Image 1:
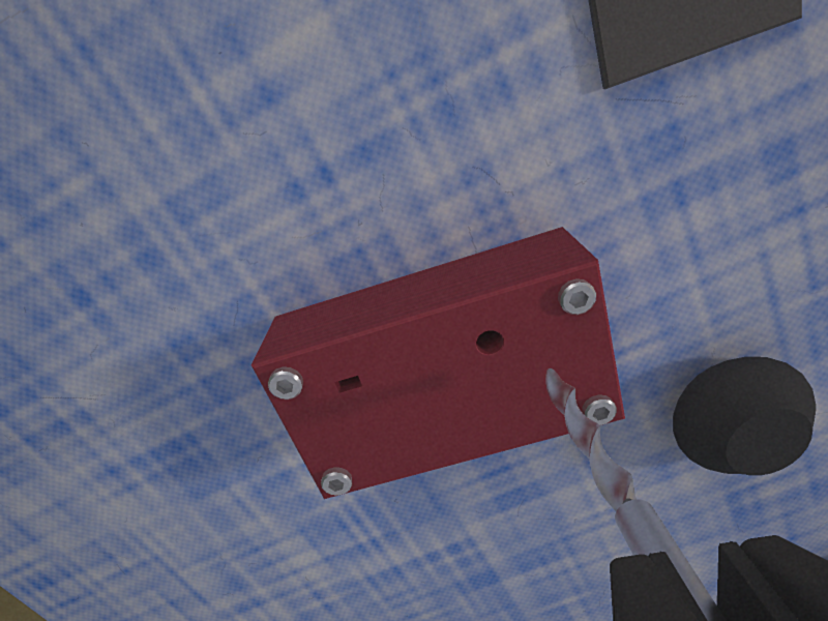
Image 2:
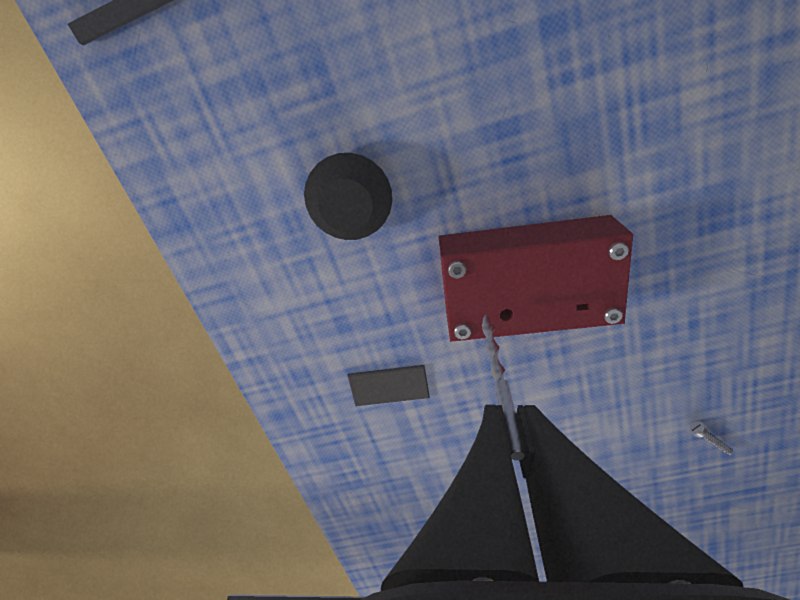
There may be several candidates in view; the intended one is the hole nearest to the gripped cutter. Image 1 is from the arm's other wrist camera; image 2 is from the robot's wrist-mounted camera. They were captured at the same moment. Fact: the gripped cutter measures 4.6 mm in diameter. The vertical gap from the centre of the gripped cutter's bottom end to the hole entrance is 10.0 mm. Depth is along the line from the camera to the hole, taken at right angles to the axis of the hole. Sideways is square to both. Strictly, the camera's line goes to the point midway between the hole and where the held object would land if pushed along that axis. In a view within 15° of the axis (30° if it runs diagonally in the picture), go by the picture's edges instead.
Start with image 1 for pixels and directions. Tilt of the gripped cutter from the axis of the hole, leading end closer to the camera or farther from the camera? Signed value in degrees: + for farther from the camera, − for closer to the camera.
+6
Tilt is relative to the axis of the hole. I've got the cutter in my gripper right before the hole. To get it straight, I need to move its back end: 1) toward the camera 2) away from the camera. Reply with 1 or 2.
2
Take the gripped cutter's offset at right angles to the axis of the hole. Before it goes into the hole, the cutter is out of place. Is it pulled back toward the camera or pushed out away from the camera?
Pushed out
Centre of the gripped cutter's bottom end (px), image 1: (553, 378)
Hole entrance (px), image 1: (489, 343)
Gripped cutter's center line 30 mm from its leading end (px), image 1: (618, 487)
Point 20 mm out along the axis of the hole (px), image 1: (510, 402)
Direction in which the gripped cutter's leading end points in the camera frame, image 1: [-0.01, -0.33, 0.94]
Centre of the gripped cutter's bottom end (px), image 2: (486, 319)
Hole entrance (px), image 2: (506, 315)
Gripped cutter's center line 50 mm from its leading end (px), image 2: (509, 420)
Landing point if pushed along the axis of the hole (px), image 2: (483, 306)
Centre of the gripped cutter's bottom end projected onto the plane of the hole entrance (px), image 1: (539, 351)
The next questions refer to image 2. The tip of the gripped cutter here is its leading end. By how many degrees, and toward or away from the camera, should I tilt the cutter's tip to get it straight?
6 degrees, away from the camera.
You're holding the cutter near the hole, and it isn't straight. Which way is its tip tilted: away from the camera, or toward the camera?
toward
